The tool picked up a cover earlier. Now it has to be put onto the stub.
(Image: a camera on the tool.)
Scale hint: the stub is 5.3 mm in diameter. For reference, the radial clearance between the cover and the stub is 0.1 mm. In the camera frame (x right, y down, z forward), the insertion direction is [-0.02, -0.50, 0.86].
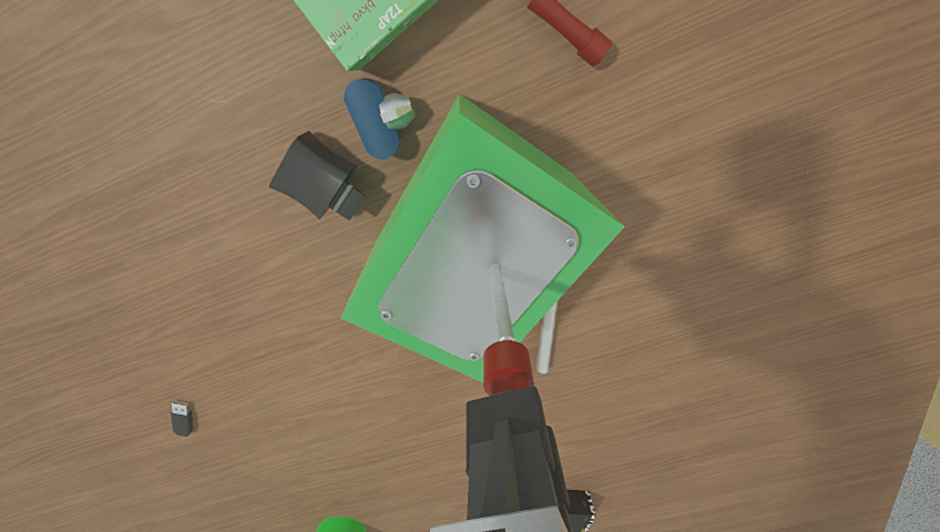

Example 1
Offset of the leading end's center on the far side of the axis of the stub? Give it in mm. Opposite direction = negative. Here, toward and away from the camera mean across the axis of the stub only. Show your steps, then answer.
Leading end at (506, 356), stub at (507, 343)
Gap along the axis ≈ 7.7 mm
Pushed straight on, it lands at (503, 339)
Its miss has a component of 4.6 px to the near side
Scale that way ≈ 2.4 px/mm
Offset = 4.6 / 2.4 = 1.9 mm
Answer: -1.9
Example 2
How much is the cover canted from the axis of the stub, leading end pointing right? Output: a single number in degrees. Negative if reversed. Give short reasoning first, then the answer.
Leading end at (506, 356)
10 mm back along its center line: (508, 382)
If it were straight, that would be at (510, 381)
The difference has a component of 1.8 px left
At about 3.59 px/mm, that's 1.8 / 3.59 = 0.5 mm
Its tail end leans asin(0.5 / 10) = 3° that way, so its leading end points right
Answer: 3
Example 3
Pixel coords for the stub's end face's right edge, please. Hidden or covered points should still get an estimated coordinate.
(513, 342)
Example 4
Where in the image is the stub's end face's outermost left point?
(500, 344)
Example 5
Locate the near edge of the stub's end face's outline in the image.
(506, 338)
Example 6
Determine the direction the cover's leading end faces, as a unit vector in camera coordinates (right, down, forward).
[0.02, -0.56, 0.83]
